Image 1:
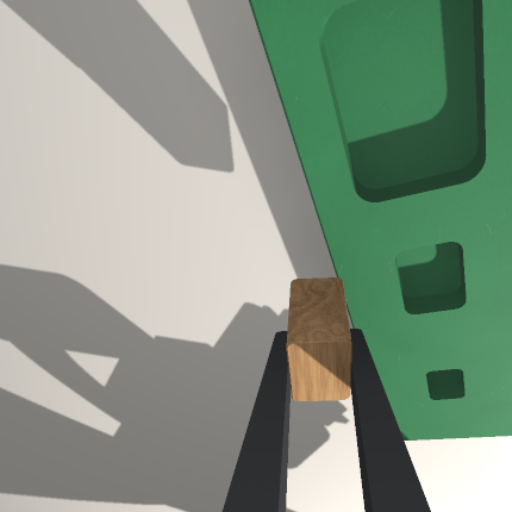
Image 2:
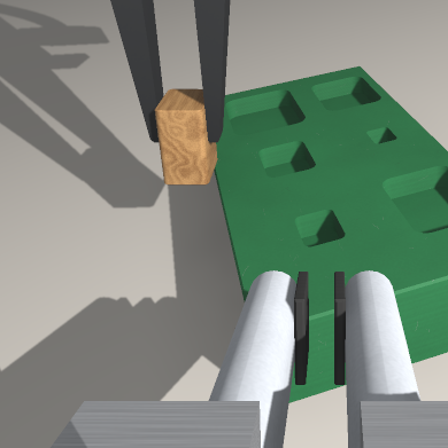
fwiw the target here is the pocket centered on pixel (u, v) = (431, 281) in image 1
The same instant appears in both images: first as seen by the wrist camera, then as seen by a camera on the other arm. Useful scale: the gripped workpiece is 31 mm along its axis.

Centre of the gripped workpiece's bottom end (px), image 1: x=317, y=306
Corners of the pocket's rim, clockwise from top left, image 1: x=393, y=252, x=462, y=239, x=467, y=307, x=406, y=316
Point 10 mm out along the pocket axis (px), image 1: x=435, y=299
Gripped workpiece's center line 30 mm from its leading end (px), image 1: x=320, y=369
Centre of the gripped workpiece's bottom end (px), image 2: x=192, y=171
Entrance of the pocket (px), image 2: x=286, y=158
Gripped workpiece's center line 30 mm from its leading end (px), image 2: x=184, y=102
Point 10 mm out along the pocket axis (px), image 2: x=282, y=137
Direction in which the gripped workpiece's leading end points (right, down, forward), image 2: [-0.02, 0.89, 0.46]
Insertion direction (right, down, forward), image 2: [0.12, 0.86, 0.50]
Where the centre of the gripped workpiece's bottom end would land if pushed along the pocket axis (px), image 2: x=194, y=180
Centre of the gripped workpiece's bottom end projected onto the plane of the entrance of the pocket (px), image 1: x=319, y=299
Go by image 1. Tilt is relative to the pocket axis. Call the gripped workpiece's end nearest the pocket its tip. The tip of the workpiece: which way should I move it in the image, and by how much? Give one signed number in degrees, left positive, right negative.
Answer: -8°
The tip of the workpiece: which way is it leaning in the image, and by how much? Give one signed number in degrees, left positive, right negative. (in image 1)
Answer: 8°
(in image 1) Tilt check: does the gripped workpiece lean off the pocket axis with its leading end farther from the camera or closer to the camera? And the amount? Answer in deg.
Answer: Farther, 2 deg
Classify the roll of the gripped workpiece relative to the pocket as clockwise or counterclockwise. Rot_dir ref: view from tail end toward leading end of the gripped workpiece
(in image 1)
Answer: Clockwise
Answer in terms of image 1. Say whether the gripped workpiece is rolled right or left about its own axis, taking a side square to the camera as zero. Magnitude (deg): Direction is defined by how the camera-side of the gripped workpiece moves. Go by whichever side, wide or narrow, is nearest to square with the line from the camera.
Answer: 0 deg
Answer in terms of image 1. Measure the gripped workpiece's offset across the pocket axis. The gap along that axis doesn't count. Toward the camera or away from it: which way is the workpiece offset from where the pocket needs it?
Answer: Away
